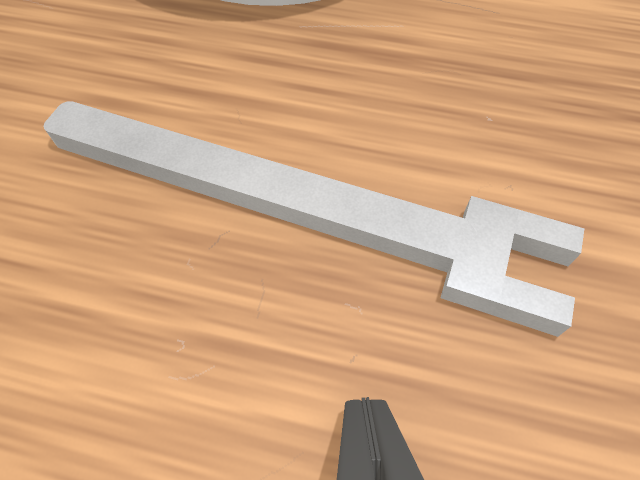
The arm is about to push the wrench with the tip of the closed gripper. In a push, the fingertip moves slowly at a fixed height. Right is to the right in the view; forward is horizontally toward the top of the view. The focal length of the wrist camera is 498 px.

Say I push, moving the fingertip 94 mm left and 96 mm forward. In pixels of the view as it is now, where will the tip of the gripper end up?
(68, 110)

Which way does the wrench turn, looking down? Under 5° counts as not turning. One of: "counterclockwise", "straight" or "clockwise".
clockwise
